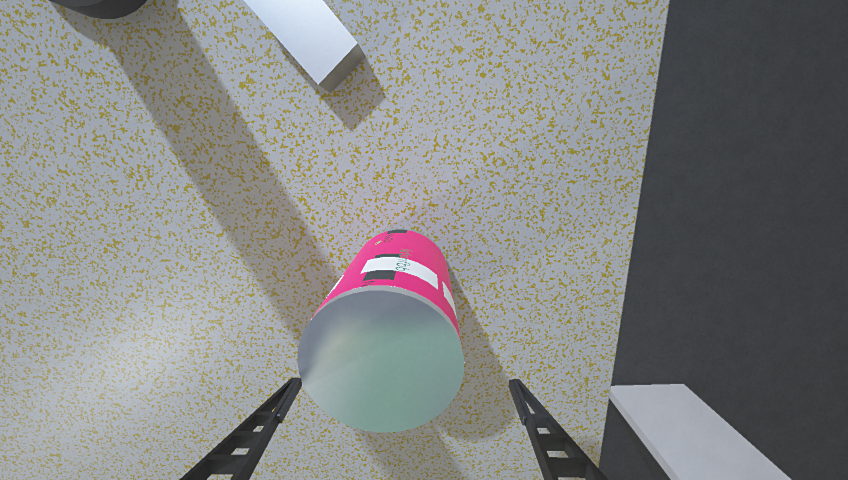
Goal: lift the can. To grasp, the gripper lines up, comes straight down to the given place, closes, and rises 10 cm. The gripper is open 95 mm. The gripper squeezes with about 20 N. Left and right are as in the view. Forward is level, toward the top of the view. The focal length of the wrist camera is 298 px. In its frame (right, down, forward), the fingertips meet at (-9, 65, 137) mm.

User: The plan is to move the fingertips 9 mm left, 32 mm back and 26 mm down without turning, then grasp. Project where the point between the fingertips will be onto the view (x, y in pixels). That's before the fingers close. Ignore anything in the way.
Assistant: (393, 396)

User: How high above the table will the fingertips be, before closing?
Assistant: 82 mm

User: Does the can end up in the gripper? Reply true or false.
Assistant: false
